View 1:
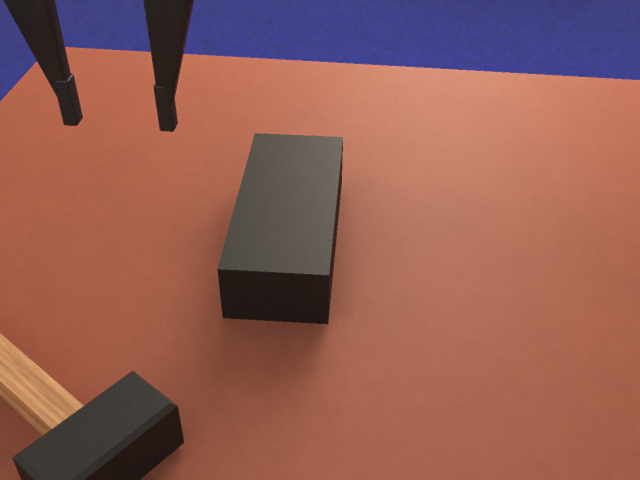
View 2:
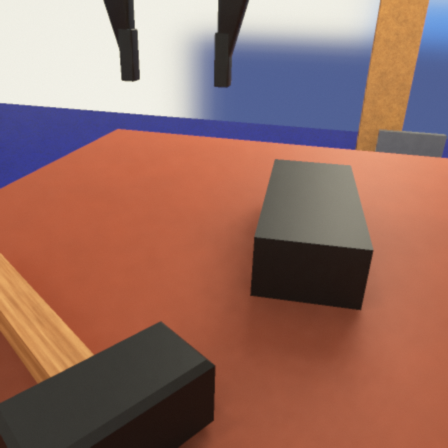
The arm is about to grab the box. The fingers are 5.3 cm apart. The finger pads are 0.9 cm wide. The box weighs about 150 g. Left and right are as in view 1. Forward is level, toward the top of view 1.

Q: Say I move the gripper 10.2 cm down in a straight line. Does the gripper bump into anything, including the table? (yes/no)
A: no
